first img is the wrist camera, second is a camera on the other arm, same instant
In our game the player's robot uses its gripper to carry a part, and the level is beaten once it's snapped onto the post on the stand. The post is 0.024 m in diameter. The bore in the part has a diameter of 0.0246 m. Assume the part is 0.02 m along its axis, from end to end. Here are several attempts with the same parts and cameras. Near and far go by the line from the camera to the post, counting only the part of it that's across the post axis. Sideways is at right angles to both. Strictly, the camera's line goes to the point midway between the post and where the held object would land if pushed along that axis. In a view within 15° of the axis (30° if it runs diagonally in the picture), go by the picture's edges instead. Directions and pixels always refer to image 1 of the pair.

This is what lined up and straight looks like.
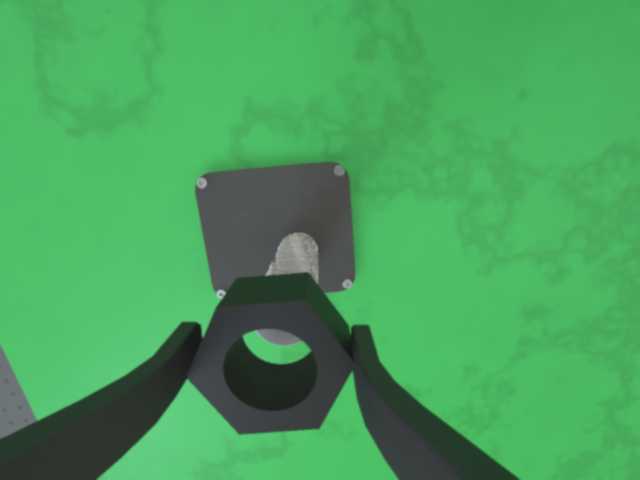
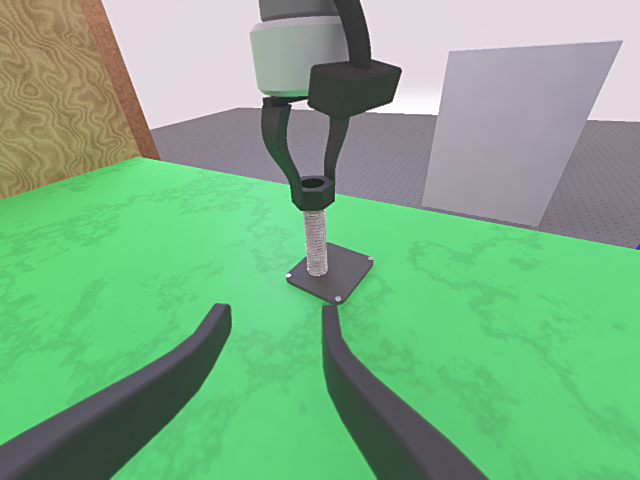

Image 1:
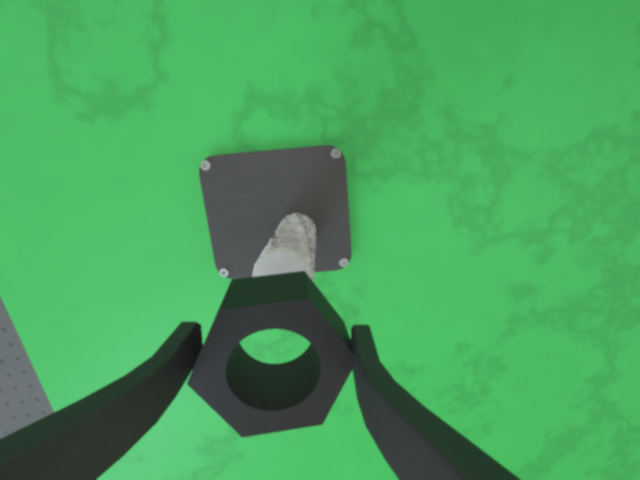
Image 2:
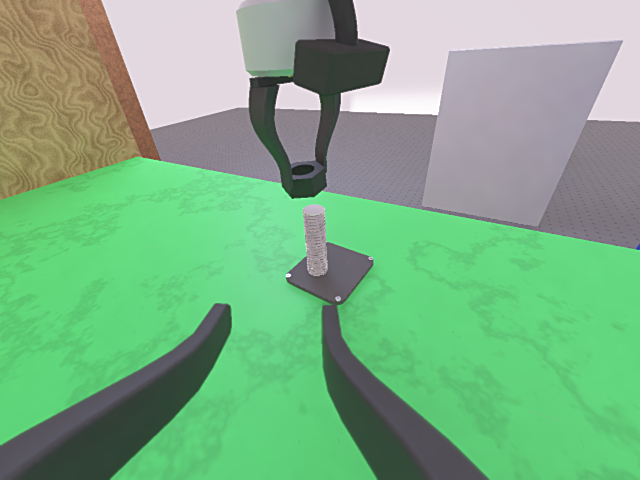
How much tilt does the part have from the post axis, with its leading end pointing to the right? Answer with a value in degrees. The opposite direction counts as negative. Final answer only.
-6
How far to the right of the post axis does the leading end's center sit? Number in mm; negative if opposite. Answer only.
+2.8
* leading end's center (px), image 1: [276, 330]
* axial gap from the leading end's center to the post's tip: 21.2 mm

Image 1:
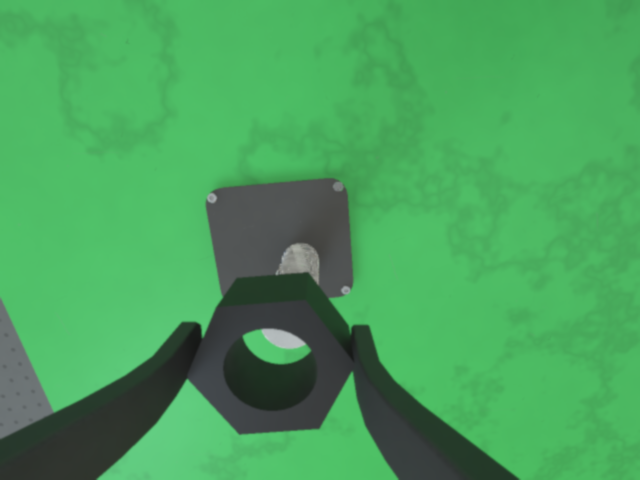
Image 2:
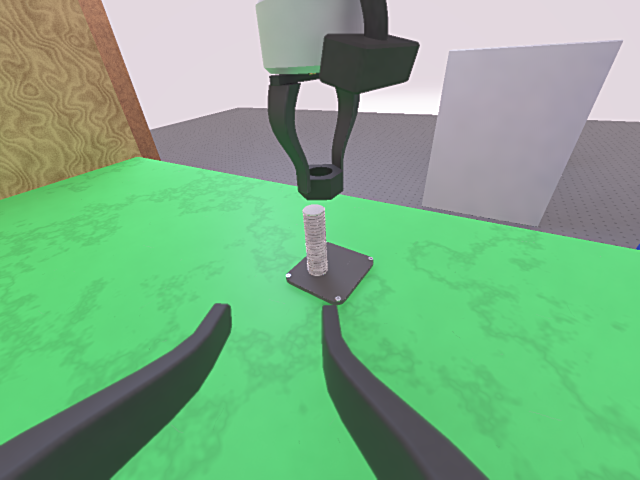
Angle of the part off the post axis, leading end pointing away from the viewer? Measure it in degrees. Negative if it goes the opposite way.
0
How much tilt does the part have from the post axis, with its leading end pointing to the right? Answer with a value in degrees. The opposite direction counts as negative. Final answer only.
0
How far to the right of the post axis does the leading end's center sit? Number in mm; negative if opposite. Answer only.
-2.5
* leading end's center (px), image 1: [280, 330]
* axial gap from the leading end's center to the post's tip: 22.4 mm

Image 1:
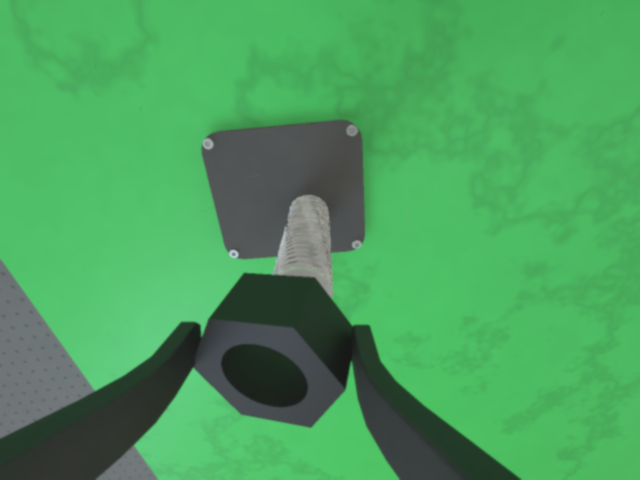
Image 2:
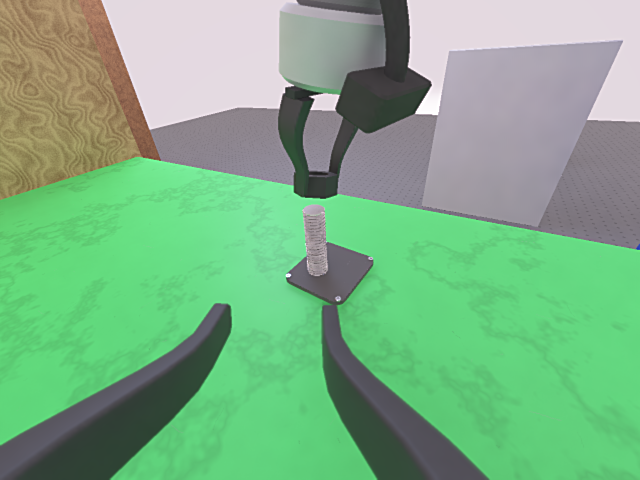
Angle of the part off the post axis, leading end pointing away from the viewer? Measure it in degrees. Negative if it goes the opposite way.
-5
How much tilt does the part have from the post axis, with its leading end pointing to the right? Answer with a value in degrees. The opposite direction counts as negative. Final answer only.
+13
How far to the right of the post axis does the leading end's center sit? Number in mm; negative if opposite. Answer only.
-3.2
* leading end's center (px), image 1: [288, 323]
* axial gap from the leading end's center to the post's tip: 16.2 mm

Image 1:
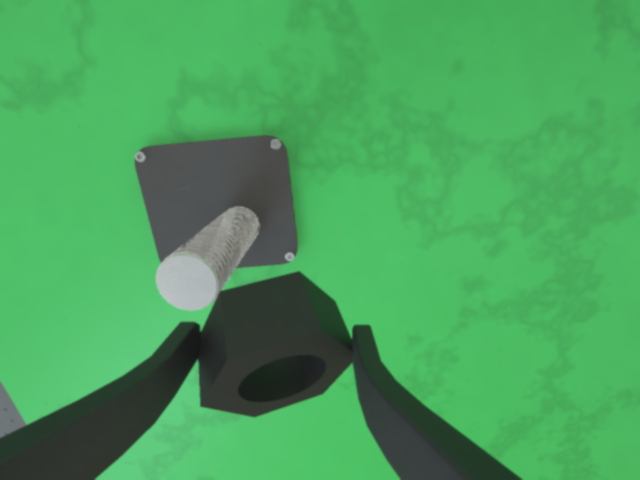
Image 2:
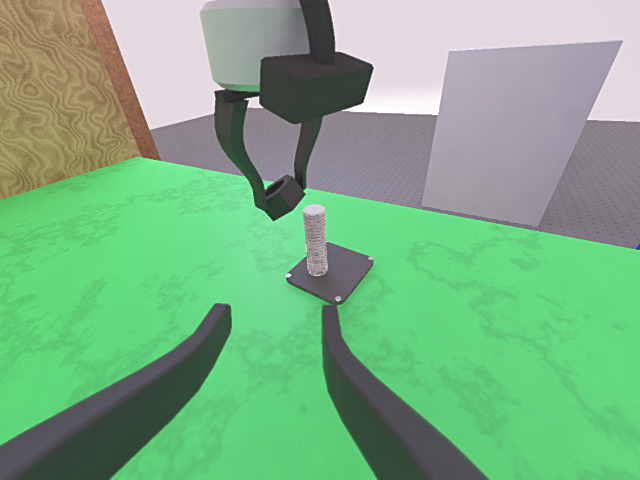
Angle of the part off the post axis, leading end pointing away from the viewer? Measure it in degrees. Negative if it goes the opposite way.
-12
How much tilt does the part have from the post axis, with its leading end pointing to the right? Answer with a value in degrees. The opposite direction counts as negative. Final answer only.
-28
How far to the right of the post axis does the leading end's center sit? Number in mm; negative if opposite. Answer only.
+29.8
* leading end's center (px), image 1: [269, 318]
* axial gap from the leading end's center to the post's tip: 17.2 mm

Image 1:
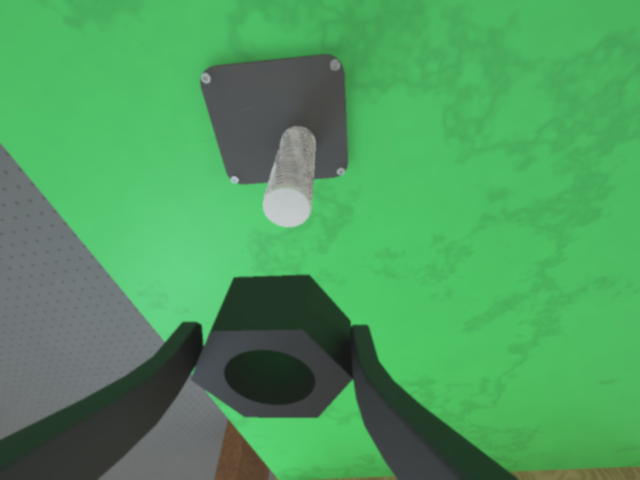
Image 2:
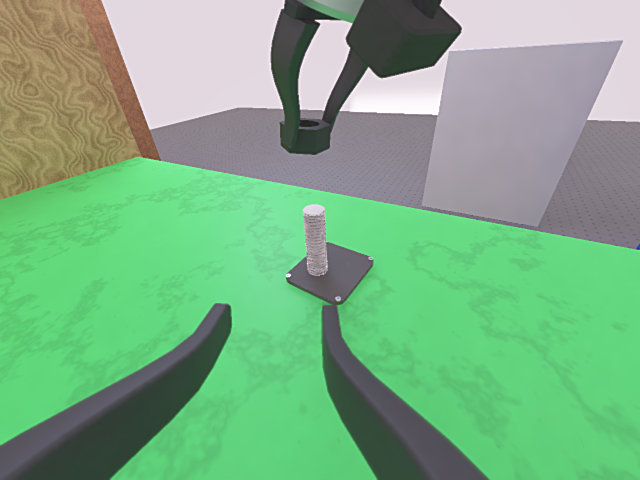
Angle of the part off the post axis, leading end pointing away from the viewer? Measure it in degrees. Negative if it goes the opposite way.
+5
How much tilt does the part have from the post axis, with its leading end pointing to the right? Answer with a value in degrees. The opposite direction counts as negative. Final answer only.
+3
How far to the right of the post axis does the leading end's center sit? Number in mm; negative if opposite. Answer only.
+4.8
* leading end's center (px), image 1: [281, 321]
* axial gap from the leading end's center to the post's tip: 64.7 mm
